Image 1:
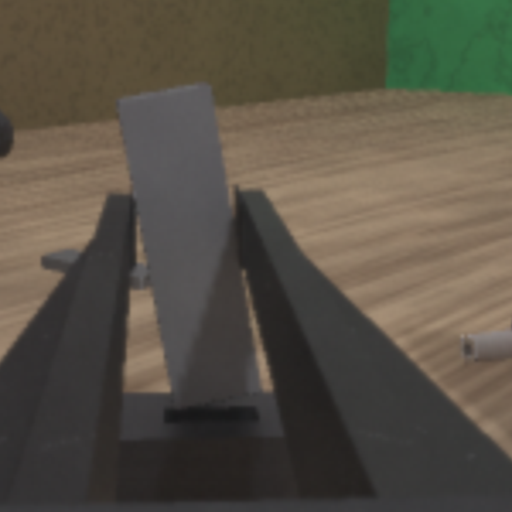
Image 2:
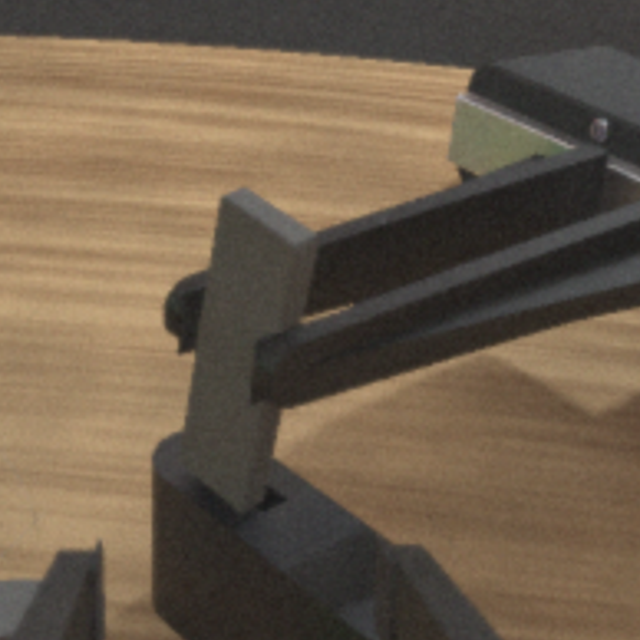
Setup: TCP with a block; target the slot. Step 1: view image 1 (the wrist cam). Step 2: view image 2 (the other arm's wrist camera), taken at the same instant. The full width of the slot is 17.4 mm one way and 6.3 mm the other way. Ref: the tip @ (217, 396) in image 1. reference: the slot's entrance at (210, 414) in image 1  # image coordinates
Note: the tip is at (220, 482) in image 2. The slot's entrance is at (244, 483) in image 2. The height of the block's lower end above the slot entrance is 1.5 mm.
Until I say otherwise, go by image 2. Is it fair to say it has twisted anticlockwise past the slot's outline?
Yes
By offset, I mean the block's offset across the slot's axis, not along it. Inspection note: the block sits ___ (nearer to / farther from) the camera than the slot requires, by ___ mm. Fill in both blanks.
Nearer to, 2.0 mm
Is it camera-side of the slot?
Yes.
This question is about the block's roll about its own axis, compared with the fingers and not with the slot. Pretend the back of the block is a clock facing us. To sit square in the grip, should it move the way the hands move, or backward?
It should move the way the hands move, 5°.
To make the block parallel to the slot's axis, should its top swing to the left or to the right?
left
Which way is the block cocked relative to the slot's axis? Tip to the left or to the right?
left
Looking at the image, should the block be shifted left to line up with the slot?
No
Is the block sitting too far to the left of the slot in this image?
Yes
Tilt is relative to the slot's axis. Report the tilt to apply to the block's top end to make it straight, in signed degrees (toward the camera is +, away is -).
-7°
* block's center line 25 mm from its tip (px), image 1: (194, 270)
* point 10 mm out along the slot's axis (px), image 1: (210, 363)
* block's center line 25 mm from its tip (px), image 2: (239, 376)
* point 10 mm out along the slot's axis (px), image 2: (247, 438)
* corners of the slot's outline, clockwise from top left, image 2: (201, 467), (228, 455), (288, 500), (262, 512)
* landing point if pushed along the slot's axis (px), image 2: (219, 488)
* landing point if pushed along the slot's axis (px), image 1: (217, 403)
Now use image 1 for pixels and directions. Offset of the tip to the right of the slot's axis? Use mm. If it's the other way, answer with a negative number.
1.2
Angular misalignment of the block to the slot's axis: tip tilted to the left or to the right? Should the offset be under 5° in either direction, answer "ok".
right
